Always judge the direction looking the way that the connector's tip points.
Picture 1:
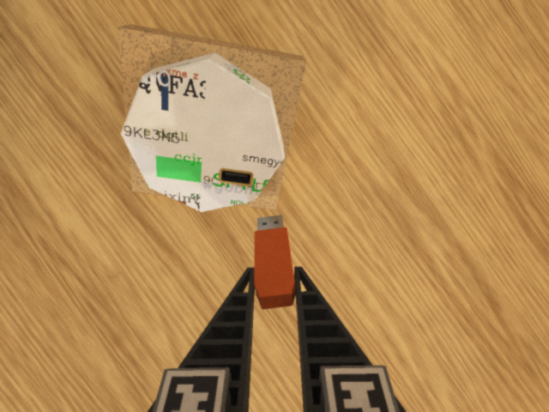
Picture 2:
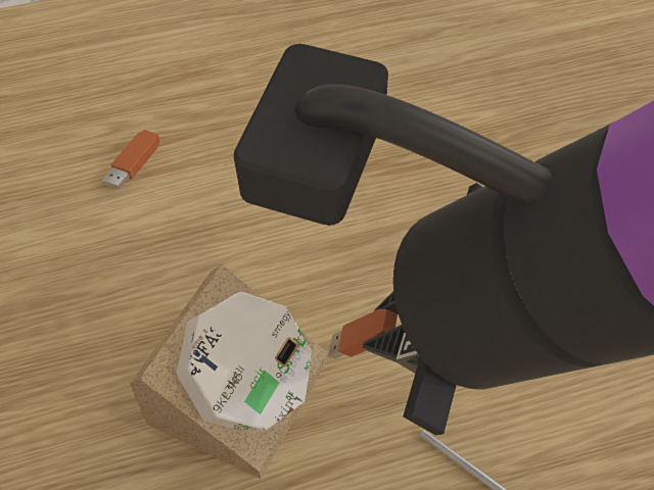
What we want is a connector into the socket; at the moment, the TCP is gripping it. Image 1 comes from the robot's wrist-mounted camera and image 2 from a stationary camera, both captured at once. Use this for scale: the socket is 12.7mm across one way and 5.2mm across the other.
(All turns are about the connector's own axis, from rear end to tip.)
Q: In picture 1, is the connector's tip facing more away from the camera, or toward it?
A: away
